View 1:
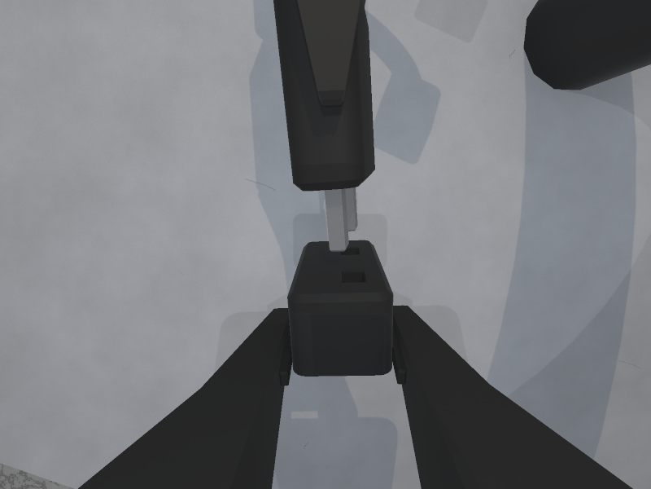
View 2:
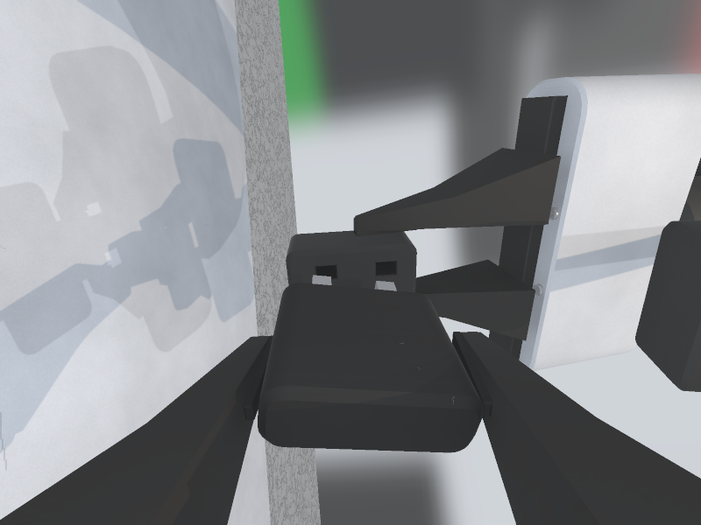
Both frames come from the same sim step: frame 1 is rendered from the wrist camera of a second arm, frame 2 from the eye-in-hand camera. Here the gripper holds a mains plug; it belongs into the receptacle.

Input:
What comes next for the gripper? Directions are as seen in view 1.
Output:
Swing the mains plug's back end 3° right, pivoting on its tip. Roll it 10° counterclockwise, as seen from its back end. Move the mains plug 1.5 mm right and 1.8 mm to the near side. Then push it straight in.
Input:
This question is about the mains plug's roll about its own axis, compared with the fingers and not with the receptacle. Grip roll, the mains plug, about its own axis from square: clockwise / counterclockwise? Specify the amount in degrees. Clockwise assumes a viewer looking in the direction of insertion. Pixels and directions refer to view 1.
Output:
10° clockwise
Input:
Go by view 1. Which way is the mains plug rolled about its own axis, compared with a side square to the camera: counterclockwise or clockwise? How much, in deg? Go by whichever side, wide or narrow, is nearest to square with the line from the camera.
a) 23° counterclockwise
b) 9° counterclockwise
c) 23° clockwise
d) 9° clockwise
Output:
d
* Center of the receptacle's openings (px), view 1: [351, 262]
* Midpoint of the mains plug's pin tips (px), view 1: [345, 237]
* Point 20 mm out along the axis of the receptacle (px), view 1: [350, 192]
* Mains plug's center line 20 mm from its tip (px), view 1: [340, 166]
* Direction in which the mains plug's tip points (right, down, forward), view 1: [0.08, 0.96, 0.25]
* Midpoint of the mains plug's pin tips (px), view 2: [352, 283]
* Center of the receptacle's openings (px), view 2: [356, 270]
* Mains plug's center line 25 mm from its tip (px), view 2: [359, 325]
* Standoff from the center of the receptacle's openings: 6.7 mm
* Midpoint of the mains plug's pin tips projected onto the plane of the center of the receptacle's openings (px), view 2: [351, 274]
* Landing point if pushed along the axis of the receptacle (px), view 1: [346, 260]
